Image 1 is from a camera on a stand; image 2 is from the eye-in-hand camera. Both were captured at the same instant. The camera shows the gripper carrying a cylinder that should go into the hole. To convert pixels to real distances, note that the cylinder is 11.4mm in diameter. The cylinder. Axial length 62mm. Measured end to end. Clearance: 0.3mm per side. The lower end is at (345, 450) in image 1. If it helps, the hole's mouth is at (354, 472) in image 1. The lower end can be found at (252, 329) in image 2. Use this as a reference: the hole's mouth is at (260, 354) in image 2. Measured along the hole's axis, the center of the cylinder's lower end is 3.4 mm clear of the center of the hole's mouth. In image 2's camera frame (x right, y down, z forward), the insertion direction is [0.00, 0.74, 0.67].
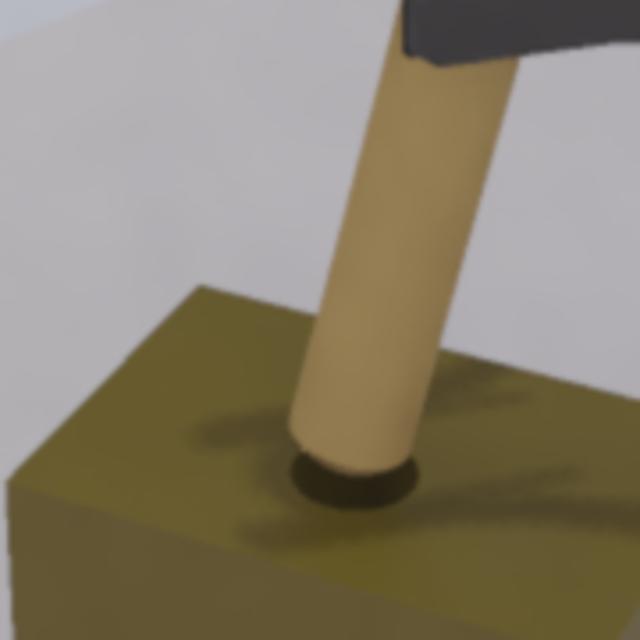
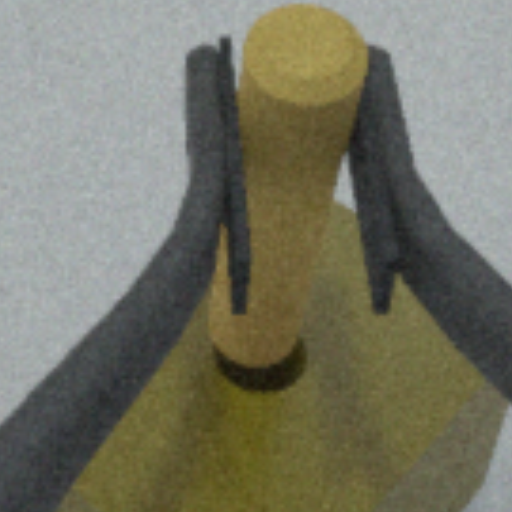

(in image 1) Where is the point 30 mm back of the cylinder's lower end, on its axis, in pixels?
(424, 161)

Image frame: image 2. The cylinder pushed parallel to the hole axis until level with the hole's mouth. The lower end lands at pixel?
(251, 345)

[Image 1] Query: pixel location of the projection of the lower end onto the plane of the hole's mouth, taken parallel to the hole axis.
(345, 481)

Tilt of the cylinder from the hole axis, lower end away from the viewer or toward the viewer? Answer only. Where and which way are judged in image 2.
away

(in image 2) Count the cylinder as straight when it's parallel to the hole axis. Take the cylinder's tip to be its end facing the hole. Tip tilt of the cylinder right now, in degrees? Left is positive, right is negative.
+2.1°

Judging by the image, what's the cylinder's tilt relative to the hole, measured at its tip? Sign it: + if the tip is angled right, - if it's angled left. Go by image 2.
-2.1°

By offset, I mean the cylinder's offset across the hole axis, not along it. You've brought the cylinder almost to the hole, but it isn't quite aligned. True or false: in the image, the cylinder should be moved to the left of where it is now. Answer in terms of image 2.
False

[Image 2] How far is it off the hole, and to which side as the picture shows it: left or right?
1 mm to the left

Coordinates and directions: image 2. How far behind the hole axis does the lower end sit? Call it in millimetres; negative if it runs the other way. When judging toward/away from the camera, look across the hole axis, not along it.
1

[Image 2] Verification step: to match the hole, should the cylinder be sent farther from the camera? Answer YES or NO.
NO

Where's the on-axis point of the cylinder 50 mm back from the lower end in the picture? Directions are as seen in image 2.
(293, 114)

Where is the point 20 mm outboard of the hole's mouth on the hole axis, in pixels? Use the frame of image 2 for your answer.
(271, 251)
